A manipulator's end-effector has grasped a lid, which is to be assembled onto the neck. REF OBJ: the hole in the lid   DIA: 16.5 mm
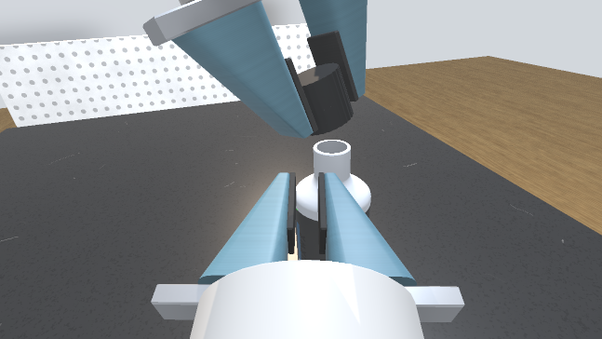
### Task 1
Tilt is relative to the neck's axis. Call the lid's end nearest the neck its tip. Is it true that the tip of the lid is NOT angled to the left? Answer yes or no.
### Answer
yes

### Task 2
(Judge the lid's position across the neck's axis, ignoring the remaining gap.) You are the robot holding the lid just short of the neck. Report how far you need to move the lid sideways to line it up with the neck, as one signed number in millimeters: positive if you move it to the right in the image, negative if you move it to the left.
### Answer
+2 mm

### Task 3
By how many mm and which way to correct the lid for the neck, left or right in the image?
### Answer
2 mm right

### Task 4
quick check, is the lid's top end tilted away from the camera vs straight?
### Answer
no

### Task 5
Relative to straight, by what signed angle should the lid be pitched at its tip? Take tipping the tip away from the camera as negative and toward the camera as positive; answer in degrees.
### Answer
+3°

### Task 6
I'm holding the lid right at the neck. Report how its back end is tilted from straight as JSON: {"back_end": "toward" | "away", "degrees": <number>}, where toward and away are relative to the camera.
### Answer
{"back_end": "toward", "degrees": 3}

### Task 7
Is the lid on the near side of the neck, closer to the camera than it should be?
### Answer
Yes
